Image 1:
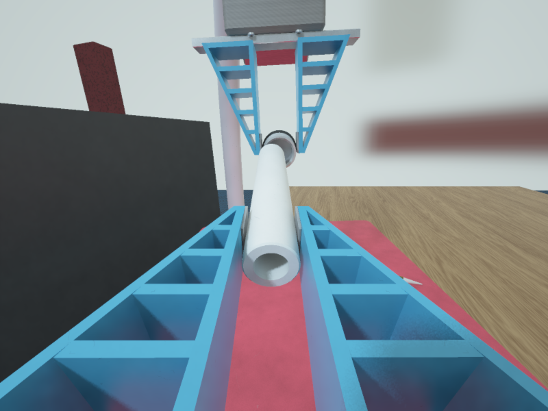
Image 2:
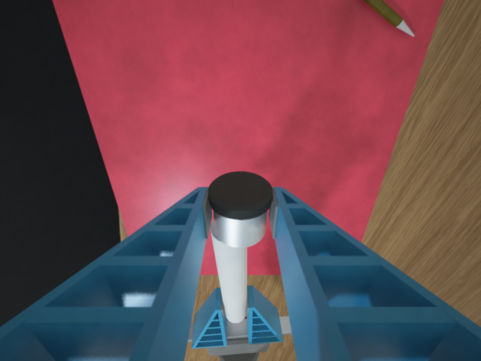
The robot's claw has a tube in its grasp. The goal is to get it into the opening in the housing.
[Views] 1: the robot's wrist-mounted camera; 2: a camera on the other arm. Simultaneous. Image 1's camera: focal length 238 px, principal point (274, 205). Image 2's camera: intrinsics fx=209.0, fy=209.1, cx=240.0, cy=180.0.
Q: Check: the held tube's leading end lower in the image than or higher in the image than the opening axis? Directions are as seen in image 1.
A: lower

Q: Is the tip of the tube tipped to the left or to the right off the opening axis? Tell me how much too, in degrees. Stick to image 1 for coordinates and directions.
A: 1.6° left

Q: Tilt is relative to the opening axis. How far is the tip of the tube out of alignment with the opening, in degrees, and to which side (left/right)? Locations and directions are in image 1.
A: 1.6 degrees, left

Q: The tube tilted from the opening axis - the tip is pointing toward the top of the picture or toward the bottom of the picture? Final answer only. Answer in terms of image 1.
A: up

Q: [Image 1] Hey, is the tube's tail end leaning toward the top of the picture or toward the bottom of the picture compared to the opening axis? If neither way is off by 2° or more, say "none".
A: down
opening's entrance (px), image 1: (279, 153)
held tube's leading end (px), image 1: (271, 156)
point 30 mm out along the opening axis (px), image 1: (279, 161)
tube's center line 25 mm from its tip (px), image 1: (271, 167)
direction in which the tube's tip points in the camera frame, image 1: [-0.01, -0.48, 0.87]
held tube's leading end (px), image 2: (229, 226)
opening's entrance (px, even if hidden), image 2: (240, 226)
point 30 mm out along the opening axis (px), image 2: (239, 261)
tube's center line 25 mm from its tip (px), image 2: (231, 252)
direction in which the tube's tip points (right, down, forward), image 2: [-0.02, -0.77, -0.64]
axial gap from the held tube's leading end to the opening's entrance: 0.22 cm
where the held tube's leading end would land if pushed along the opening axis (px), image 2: (228, 223)
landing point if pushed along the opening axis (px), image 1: (271, 156)

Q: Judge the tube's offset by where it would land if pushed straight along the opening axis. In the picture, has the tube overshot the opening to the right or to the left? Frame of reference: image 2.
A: It has overshot to the left.

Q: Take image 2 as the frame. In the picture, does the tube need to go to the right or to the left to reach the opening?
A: It needs to go to the right.
